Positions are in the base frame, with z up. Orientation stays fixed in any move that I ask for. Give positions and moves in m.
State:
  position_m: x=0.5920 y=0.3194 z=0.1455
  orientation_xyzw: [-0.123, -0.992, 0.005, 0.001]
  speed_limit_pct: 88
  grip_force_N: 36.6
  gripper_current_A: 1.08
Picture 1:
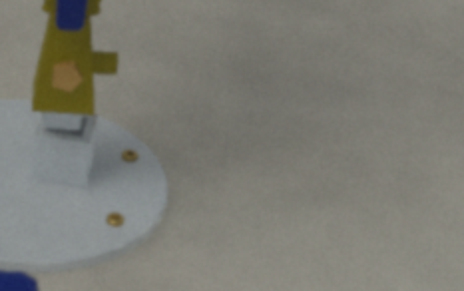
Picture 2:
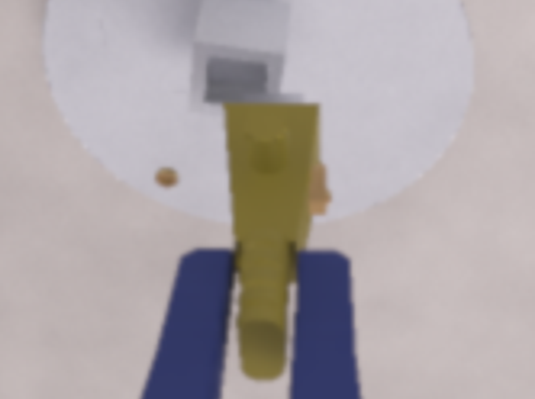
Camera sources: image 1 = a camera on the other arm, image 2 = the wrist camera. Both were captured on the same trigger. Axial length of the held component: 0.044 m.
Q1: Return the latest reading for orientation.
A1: [-0.123, -0.992, 0.005, 0.001]
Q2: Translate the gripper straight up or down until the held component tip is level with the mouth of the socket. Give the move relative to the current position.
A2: x=0.0000 y=0.0000 z=-0.0055
